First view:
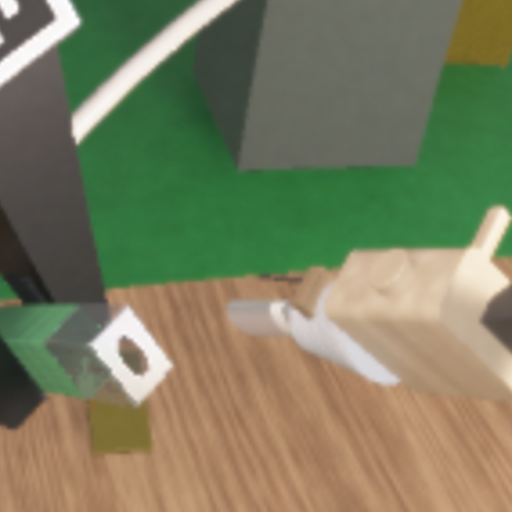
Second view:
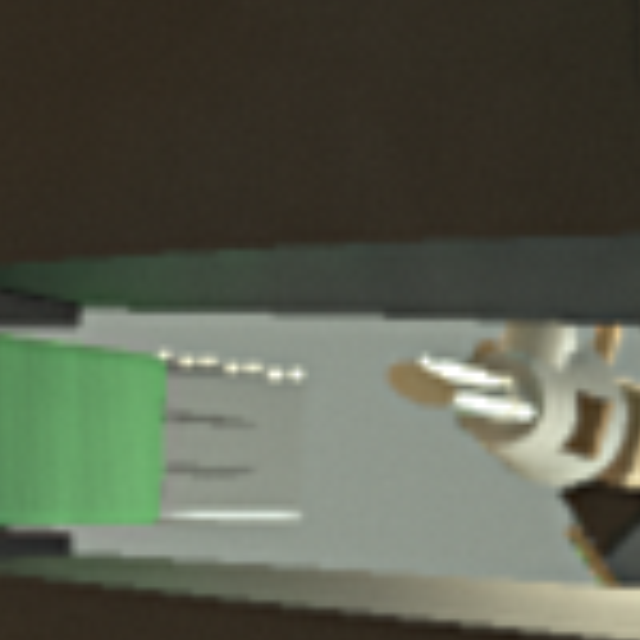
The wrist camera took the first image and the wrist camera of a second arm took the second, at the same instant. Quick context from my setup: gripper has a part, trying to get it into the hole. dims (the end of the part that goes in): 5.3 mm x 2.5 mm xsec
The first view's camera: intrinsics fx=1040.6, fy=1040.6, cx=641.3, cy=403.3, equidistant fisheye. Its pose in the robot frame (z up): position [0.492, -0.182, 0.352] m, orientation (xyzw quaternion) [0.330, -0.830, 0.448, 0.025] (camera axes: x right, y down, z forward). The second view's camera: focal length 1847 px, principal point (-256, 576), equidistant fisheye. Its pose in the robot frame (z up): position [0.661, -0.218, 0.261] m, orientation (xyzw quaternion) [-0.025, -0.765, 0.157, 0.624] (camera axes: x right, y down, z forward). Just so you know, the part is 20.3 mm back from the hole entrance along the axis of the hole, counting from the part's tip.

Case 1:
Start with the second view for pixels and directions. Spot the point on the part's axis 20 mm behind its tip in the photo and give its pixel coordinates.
(539, 407)
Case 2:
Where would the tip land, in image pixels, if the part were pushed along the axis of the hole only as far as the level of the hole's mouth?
(257, 356)
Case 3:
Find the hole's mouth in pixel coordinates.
(219, 446)
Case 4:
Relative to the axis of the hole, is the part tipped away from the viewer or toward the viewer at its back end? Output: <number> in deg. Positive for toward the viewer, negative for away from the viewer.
0
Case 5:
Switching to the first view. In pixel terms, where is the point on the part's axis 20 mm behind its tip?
(368, 323)
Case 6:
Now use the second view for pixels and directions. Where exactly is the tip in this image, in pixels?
(422, 383)
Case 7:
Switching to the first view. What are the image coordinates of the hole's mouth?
(132, 356)
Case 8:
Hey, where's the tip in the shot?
(243, 318)
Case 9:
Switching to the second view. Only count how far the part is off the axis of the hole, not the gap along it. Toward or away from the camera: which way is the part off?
Toward the camera
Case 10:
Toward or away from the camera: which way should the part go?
Away from the camera
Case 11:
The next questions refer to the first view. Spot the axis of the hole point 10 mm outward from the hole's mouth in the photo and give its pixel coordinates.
(175, 359)
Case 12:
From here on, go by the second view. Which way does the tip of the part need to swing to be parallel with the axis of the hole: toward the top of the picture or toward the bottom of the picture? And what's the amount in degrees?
Down, 1°
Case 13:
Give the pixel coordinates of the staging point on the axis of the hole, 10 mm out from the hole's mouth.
(310, 453)
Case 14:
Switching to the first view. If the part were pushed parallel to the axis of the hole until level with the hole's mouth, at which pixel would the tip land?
(148, 316)
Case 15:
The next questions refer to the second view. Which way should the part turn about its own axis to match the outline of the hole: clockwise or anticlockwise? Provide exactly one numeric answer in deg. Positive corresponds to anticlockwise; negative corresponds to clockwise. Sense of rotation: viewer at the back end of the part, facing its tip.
-15
